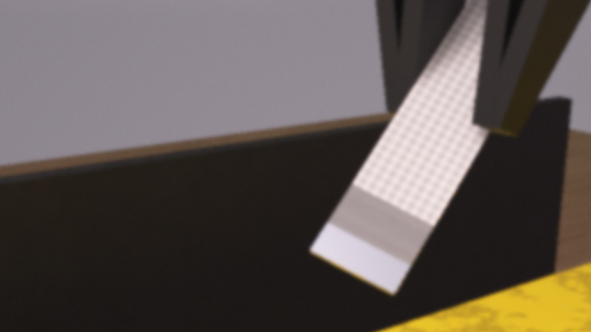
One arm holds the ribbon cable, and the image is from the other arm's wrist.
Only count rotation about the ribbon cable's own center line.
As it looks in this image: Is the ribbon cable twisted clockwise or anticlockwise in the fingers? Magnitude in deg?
27 degrees clockwise
